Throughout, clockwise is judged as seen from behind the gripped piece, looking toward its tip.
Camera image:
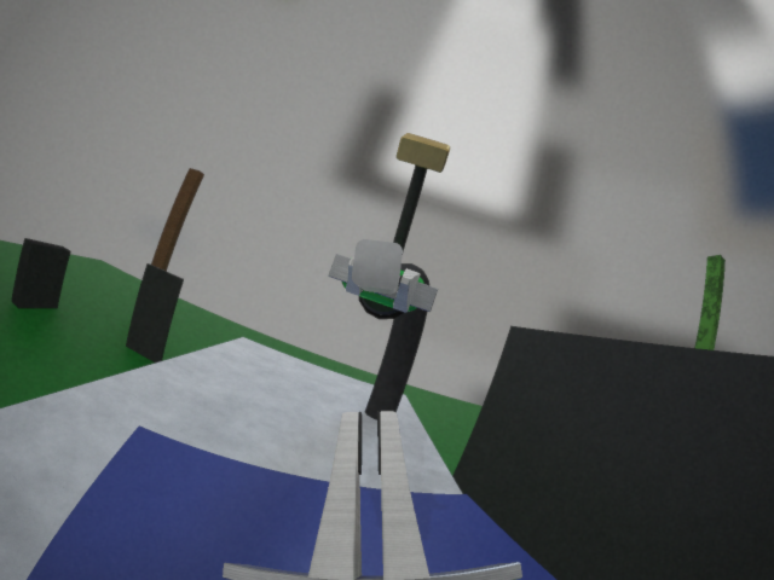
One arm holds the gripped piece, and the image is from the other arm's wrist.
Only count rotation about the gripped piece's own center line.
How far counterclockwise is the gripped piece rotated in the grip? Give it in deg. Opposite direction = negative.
-12.2
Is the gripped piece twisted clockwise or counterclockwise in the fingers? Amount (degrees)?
12.2° clockwise
